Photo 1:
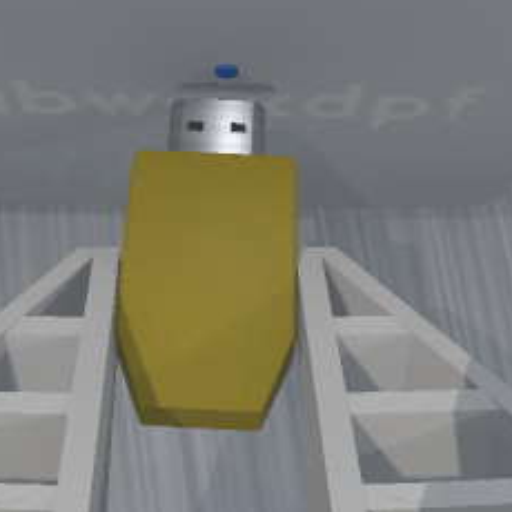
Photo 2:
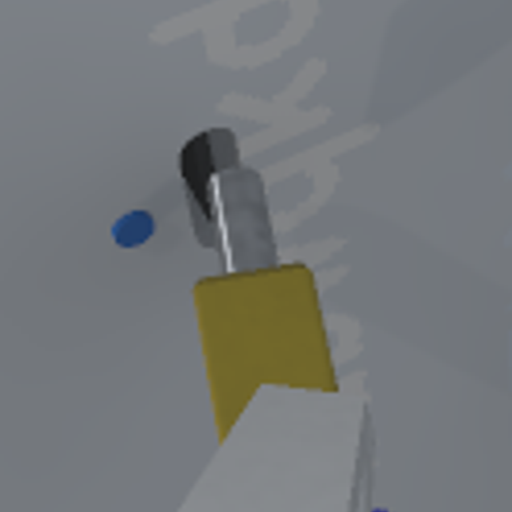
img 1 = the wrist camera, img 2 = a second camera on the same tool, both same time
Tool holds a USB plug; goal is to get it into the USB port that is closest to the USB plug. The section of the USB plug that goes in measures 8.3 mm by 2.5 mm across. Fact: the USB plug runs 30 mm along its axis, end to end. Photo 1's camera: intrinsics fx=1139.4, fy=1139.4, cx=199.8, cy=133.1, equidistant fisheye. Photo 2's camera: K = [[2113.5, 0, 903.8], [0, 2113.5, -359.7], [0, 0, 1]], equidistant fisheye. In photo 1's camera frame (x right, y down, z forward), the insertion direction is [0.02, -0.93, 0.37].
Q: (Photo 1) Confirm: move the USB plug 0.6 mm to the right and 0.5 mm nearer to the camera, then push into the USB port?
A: No. Swing the USB plug's rear end 18° further from the camera, pivoting on its tip. Then make that move, and push it straight in.
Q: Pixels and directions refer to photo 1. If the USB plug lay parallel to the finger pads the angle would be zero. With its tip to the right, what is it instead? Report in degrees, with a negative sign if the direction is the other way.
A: 3
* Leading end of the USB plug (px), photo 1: (218, 106)
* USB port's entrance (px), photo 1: (225, 89)
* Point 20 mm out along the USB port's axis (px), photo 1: (223, 313)
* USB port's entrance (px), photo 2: (215, 189)
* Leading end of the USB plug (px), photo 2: (240, 215)
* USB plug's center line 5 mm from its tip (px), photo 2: (258, 308)
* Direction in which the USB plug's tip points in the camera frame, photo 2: [-0.34, -0.64, 0.69]
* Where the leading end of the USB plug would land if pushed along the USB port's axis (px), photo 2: (227, 193)
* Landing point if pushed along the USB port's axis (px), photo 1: (218, 91)
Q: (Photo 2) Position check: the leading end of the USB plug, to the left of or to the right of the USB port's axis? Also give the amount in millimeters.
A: Right, 0.4 mm
